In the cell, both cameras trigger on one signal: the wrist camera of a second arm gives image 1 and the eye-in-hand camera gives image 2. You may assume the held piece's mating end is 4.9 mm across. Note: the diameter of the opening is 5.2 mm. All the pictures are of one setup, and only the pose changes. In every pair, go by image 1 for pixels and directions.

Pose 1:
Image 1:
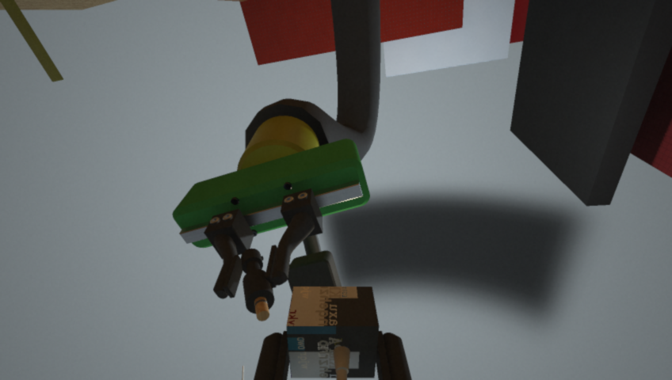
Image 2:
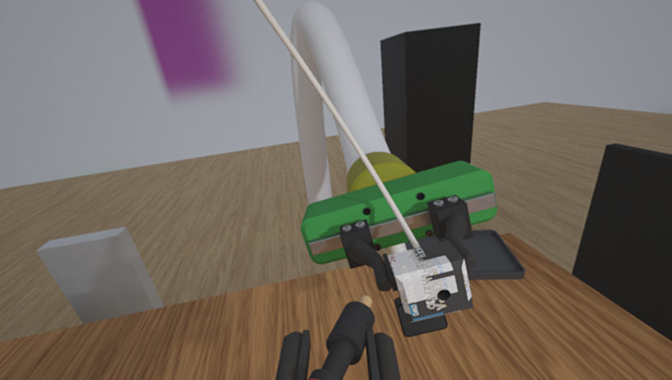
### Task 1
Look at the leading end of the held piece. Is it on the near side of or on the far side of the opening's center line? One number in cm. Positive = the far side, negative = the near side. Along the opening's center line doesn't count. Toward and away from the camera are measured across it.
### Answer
1.22
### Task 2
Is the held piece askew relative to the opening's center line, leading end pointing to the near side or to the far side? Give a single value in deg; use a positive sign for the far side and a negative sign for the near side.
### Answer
-8
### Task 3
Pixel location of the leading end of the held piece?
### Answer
(263, 316)
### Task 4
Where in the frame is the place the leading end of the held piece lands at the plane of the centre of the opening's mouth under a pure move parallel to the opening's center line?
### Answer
(261, 322)

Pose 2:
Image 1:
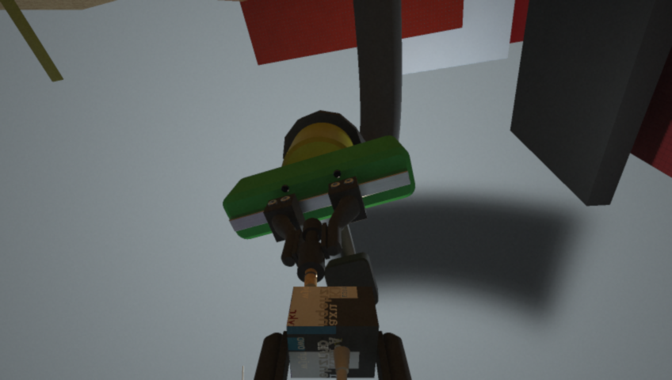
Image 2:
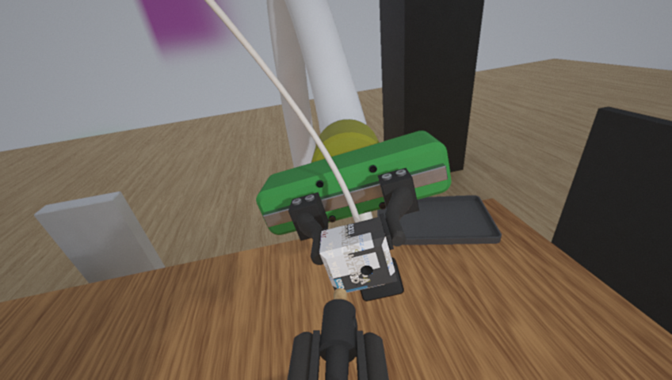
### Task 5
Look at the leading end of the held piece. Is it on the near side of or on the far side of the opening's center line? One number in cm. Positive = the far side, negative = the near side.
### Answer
-0.05
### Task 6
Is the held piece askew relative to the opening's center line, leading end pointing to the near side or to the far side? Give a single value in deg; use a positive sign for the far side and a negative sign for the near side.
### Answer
1
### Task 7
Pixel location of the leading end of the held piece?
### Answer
(310, 288)
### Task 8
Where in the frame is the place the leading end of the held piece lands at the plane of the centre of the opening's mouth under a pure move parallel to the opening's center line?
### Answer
(308, 303)

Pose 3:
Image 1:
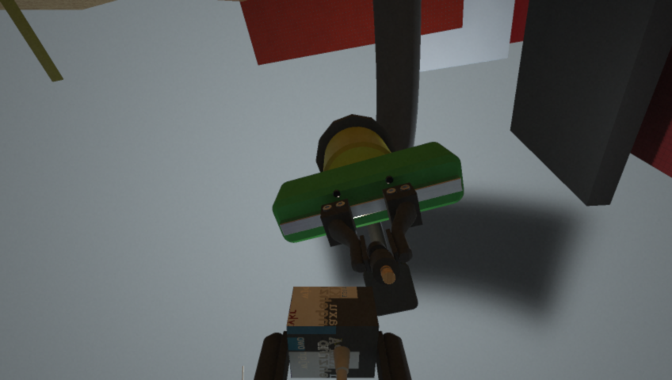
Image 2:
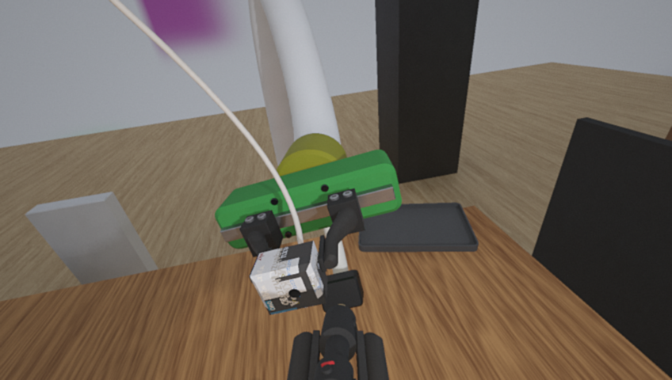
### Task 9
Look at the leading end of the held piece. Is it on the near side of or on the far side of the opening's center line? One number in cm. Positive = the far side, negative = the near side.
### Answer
-0.12
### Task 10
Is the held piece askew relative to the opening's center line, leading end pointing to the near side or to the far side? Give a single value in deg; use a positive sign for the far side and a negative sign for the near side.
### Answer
-22
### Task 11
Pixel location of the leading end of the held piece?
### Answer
(389, 278)
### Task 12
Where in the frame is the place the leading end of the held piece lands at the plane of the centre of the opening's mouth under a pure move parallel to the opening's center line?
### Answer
(394, 296)

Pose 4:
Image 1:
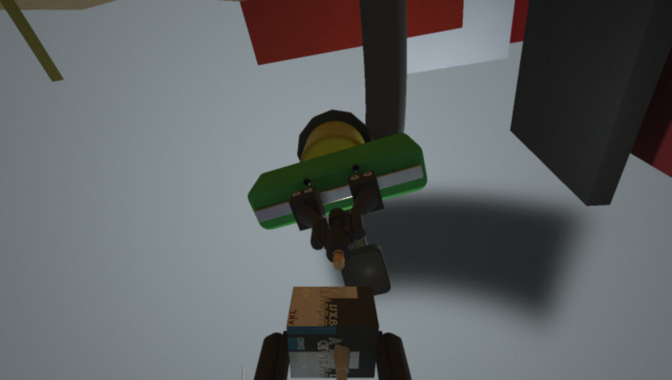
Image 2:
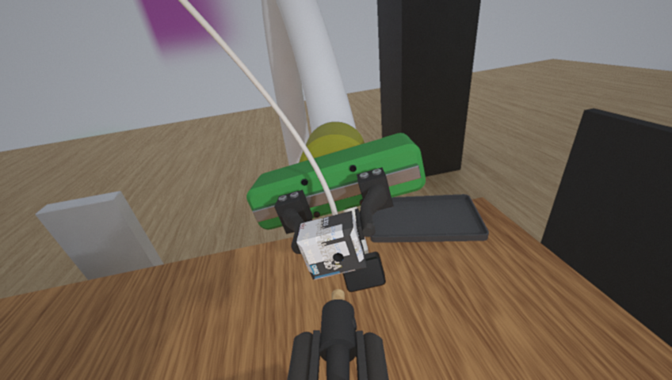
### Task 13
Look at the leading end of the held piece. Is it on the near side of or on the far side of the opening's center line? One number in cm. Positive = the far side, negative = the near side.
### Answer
0.00
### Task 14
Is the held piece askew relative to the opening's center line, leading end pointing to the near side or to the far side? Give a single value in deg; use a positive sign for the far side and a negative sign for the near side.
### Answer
0
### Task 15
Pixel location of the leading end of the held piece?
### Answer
(338, 265)
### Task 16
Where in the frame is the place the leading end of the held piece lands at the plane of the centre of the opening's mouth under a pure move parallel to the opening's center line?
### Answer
(340, 305)
